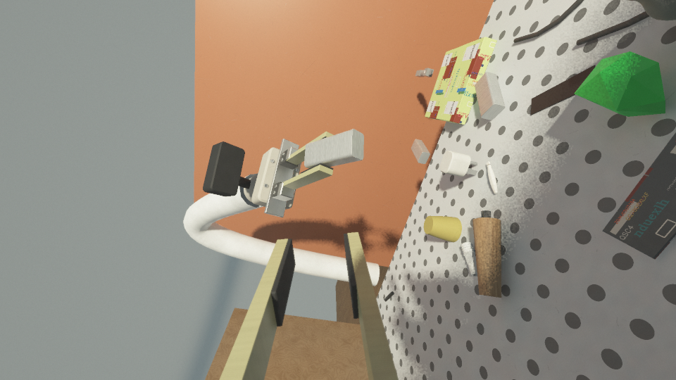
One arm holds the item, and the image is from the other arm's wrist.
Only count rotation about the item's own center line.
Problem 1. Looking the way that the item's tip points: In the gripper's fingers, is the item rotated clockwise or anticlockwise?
Clockwise
